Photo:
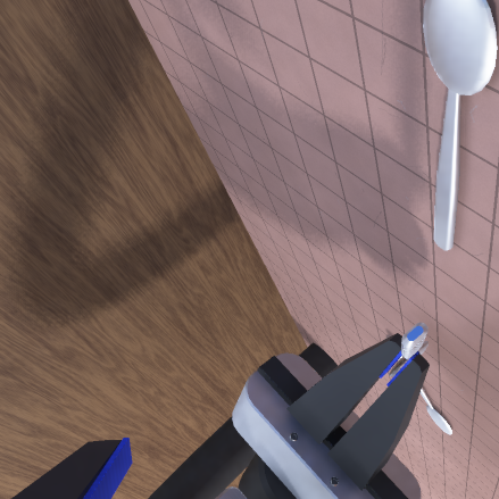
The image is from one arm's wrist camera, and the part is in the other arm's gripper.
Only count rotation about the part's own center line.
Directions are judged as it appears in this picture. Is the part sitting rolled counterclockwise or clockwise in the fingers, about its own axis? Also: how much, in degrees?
clockwise, 4 degrees
